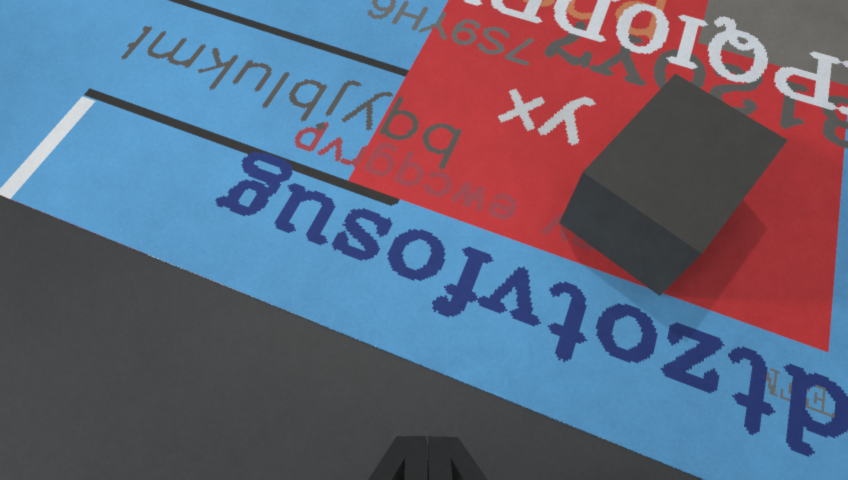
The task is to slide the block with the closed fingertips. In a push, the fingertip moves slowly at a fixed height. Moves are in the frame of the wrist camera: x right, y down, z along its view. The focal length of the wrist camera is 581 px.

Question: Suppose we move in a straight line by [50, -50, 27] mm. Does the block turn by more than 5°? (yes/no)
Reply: no

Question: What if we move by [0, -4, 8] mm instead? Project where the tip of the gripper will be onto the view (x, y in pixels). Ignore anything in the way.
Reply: [426, 426]

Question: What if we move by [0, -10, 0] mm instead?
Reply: [426, 412]

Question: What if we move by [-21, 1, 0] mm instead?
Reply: [296, 475]
